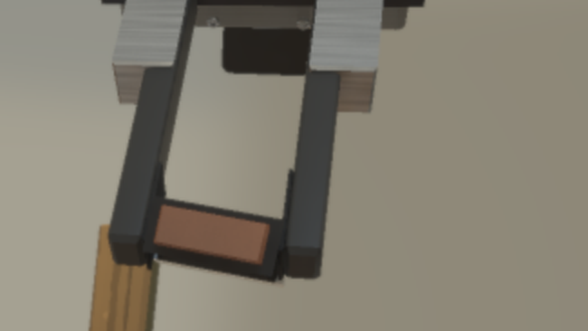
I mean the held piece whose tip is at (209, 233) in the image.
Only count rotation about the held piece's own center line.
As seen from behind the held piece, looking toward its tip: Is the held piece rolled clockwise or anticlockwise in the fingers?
anticlockwise
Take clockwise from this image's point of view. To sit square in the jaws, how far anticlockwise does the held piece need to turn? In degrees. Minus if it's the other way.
7
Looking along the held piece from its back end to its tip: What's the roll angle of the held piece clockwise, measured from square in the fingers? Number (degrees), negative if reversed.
-7
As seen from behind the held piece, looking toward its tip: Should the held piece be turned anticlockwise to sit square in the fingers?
no
